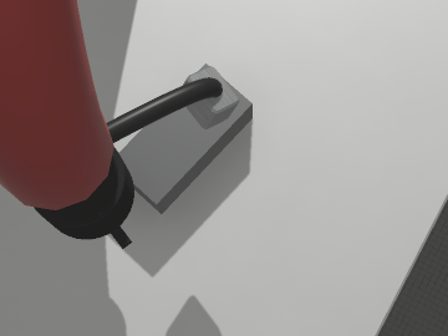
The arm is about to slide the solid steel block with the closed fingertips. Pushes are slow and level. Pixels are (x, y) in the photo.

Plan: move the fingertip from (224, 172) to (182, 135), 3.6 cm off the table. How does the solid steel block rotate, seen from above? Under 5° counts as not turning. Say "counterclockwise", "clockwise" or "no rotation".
no rotation
